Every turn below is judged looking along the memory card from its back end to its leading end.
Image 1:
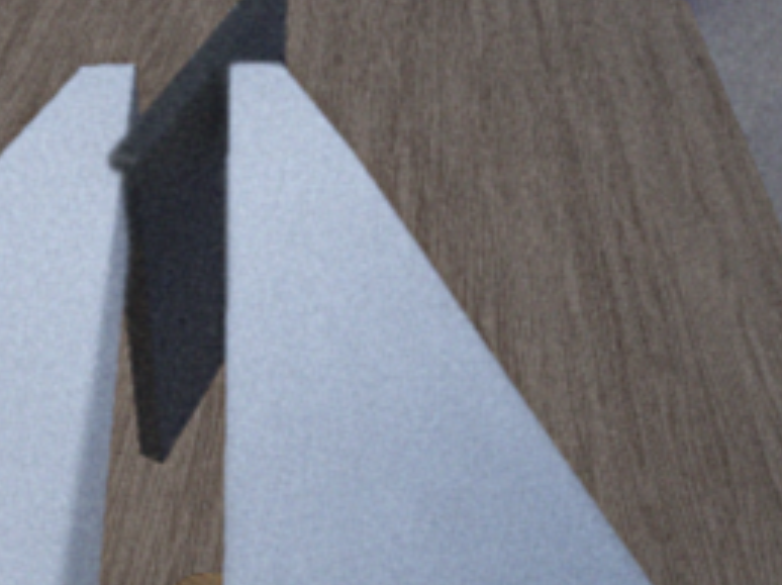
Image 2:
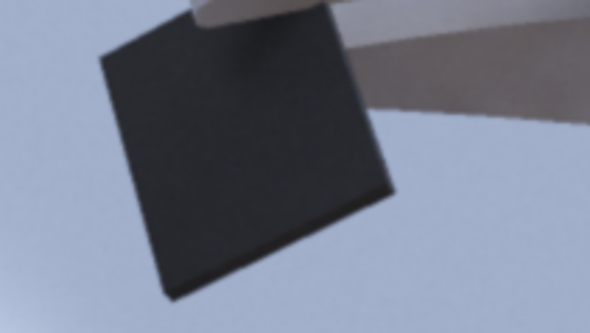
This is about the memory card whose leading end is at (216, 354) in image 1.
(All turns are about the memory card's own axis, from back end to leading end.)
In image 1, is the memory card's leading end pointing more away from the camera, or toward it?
away
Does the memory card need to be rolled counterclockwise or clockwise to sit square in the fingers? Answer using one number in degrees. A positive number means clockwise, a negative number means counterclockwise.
-25
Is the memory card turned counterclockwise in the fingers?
no
